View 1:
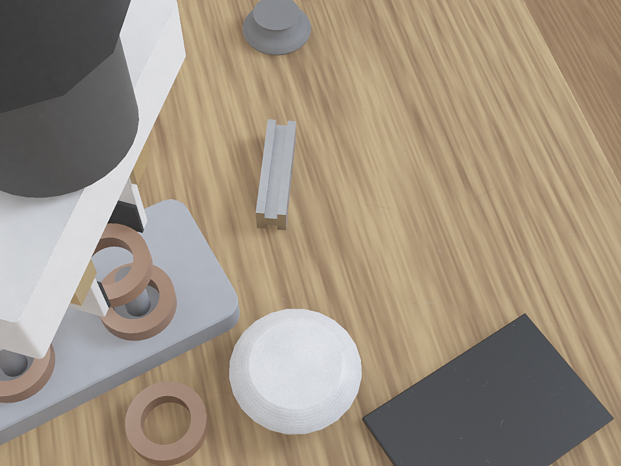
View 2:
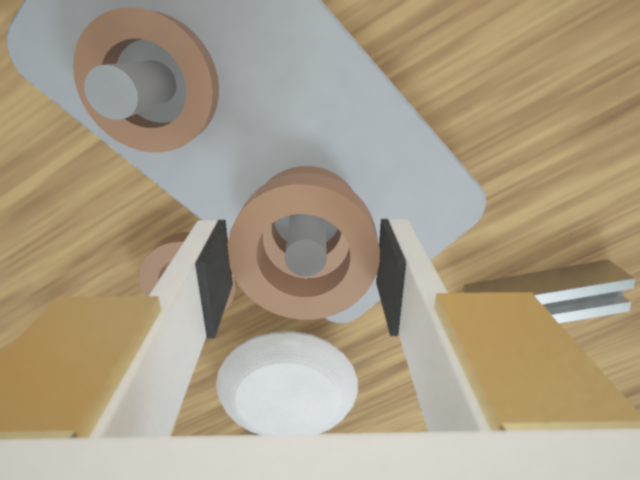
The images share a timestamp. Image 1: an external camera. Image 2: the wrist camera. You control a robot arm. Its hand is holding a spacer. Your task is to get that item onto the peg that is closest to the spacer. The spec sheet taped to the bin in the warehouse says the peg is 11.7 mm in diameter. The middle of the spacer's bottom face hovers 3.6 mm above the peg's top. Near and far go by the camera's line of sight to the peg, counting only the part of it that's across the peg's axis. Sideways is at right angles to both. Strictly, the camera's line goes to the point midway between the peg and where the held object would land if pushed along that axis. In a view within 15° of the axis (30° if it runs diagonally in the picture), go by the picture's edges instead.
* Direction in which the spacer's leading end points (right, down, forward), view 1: [0.00, 0.45, 0.89]
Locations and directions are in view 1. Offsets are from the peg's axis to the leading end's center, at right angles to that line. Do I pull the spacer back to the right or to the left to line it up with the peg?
right
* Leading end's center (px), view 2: (306, 241)
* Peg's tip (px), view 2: (305, 258)
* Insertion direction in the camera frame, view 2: [-0.02, -0.44, 0.90]
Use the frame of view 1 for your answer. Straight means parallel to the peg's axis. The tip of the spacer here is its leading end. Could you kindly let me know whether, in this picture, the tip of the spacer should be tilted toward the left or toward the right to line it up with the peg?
The tip should be tilted toward the left.
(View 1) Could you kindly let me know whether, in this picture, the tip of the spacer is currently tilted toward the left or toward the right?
The tip is tilted toward the right.
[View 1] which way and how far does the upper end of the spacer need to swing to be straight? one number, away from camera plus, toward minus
+2°
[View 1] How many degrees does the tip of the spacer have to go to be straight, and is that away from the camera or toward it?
2°, toward the camera
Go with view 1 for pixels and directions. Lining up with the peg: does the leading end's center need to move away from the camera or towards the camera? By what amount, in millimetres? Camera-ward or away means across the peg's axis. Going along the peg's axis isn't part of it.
Towards, 4.8 mm
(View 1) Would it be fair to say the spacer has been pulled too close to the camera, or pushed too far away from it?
pushed
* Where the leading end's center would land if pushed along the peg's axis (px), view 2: (306, 235)
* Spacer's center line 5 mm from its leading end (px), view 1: (109, 264)
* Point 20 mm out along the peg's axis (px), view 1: (119, 256)
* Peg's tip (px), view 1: (127, 277)
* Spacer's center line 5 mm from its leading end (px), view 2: (304, 249)
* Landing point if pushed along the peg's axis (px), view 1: (113, 273)
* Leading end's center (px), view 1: (111, 269)
